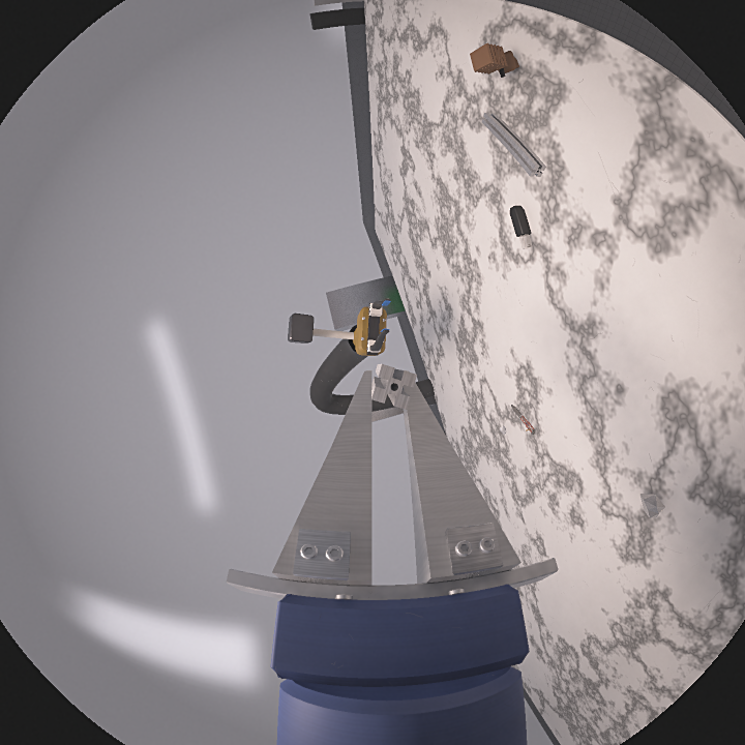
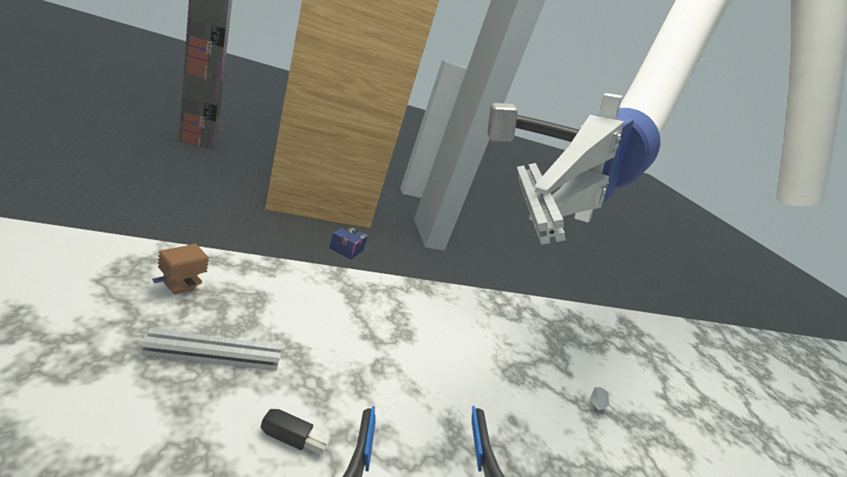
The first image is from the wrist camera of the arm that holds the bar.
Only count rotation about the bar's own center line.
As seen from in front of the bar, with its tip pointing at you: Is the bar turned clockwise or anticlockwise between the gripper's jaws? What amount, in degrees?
17 degrees anticlockwise
